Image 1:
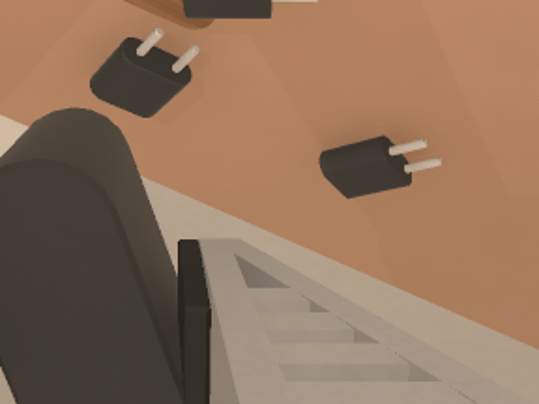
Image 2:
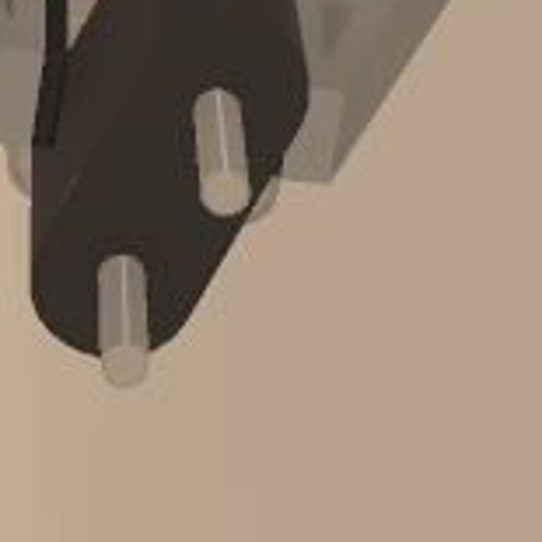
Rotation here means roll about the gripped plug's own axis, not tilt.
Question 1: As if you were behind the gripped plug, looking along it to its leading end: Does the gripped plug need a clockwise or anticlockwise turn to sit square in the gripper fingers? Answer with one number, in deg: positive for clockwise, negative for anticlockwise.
20
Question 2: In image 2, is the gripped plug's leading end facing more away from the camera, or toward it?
toward
